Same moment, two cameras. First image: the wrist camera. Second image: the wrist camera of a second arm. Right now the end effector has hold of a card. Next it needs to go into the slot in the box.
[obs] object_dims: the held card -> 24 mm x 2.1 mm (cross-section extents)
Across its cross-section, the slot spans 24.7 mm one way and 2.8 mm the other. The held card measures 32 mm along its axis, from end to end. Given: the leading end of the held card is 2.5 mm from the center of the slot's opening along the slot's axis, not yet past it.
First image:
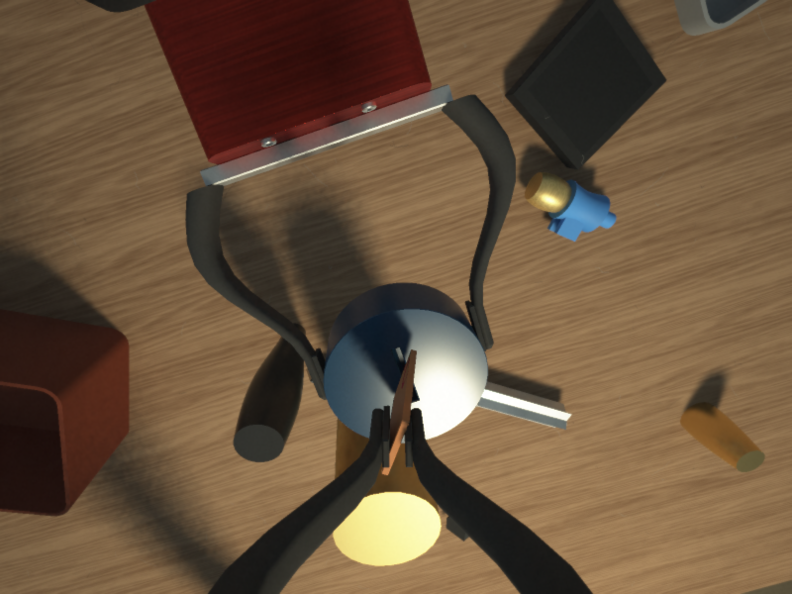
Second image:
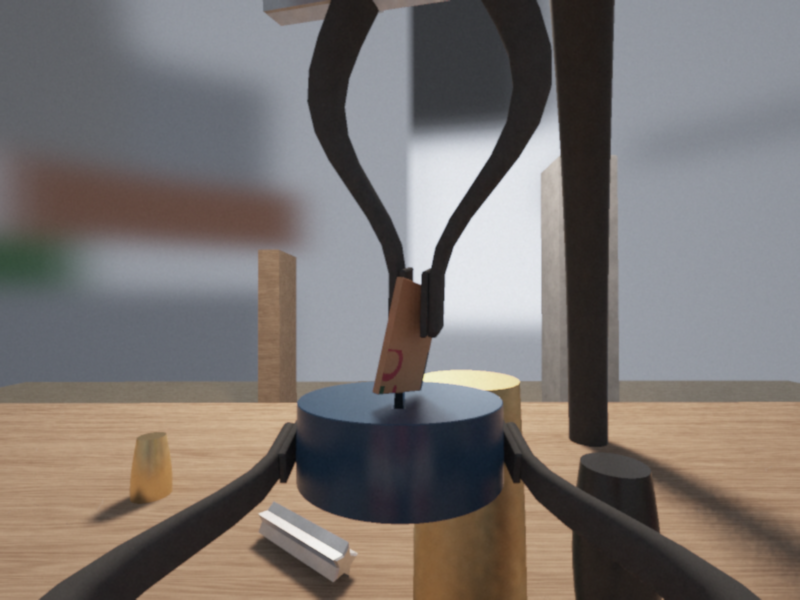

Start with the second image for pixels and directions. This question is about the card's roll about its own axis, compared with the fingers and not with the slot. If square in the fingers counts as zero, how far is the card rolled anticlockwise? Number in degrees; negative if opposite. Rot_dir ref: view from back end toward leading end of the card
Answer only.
-15

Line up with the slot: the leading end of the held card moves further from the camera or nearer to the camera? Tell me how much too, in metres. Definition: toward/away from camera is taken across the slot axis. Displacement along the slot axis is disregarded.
0.0024 m further

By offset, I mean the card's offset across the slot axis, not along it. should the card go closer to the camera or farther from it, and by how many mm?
farther from the camera, 2.4 mm

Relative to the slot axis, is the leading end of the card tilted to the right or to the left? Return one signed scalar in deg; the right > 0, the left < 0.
-12

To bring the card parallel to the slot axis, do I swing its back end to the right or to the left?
left

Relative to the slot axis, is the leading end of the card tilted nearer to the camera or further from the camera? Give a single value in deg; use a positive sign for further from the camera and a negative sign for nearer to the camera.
0

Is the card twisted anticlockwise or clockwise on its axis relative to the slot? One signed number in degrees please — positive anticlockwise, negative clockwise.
-32

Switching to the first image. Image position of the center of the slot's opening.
(405, 376)

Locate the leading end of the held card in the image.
(404, 375)

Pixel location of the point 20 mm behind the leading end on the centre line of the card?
(398, 417)

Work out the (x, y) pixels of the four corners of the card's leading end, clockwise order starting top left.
(411, 348), (417, 350), (399, 399), (393, 398)

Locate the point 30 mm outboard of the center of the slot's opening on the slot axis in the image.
(417, 438)

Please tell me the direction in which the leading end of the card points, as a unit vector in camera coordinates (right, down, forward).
[0.11, -0.49, 0.87]

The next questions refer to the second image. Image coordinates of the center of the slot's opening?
(398, 398)

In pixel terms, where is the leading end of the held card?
(398, 391)

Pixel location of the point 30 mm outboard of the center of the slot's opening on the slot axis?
(398, 298)

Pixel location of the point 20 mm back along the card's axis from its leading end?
(412, 324)

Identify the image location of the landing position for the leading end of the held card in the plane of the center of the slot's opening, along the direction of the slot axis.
(398, 400)

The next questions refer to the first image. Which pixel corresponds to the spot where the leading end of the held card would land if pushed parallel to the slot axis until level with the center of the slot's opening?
(404, 371)

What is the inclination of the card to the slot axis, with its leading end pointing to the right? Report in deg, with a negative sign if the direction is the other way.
+12

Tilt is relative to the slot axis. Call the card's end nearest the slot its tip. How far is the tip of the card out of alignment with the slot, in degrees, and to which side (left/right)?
12 degrees, right
